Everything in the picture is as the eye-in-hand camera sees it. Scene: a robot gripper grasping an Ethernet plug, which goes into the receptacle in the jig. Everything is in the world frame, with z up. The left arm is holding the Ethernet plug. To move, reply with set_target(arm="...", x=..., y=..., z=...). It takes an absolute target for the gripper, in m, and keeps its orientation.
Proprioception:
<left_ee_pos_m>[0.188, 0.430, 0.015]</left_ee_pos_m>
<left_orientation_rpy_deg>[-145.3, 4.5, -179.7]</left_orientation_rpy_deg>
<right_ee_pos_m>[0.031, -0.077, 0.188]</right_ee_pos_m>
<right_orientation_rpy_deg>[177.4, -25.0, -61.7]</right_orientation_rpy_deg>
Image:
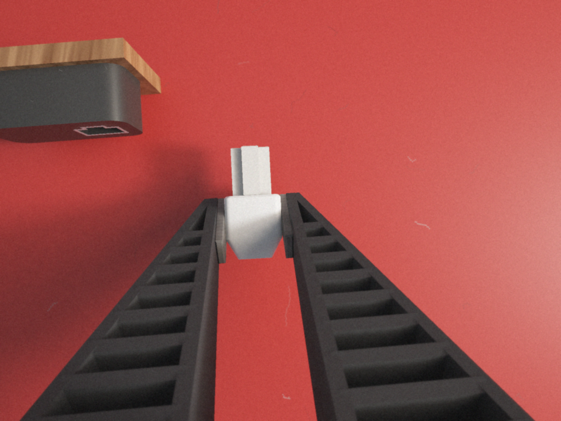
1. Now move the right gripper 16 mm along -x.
set_target(arm="right", x=0.015, y=-0.077, z=0.188)
